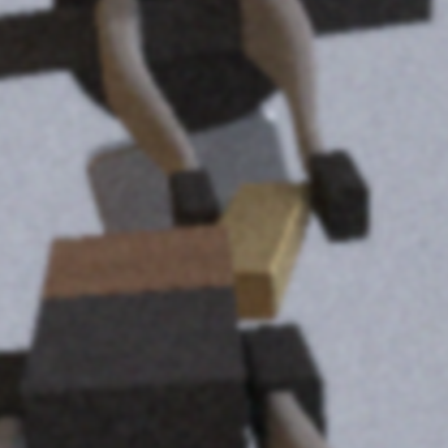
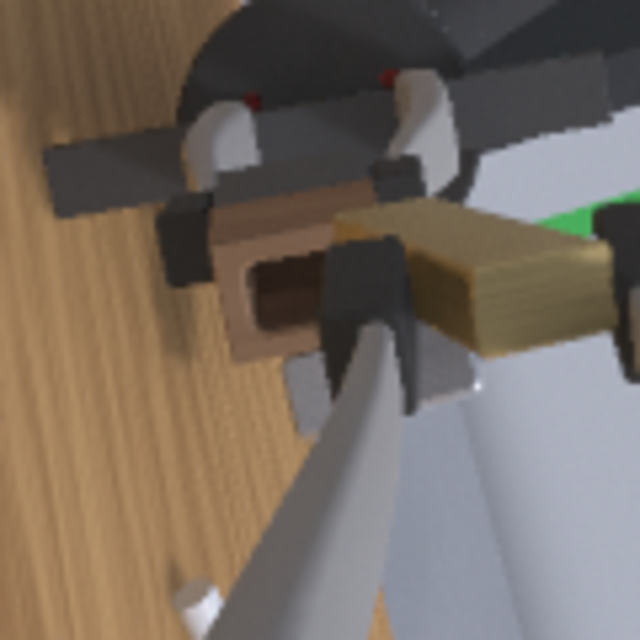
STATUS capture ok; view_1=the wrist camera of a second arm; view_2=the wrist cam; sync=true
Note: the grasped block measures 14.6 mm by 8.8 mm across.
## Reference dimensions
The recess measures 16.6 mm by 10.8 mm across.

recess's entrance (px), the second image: [306, 290]
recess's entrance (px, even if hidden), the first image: [144, 287]
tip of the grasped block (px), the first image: [229, 297]

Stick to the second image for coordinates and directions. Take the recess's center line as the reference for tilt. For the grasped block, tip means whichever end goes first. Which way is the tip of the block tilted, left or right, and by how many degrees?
Left, 12 degrees
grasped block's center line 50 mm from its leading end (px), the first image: [271, 211]
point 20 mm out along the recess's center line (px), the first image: [146, 227]
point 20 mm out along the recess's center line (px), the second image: [310, 345]
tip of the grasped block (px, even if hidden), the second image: [387, 236]
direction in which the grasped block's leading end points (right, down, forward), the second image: [-0.30, -0.01, 0.95]
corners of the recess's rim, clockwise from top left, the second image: [241, 266], [356, 244], [368, 313], [255, 335]

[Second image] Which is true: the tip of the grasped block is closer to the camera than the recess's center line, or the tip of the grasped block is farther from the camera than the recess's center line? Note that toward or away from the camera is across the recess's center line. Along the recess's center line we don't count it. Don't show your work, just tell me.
closer

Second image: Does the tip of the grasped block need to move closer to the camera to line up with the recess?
no

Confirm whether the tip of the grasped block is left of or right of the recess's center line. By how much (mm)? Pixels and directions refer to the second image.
right, 12 mm

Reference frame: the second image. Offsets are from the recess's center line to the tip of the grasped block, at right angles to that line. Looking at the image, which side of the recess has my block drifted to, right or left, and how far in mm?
Right, 12 mm
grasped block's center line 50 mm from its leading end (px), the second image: [520, 289]

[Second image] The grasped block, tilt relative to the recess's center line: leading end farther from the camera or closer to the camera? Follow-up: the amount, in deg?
farther, 10°
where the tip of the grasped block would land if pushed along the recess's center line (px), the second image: [379, 208]
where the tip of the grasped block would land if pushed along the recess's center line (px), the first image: [234, 340]

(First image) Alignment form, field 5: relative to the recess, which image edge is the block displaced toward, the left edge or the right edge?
Right edge
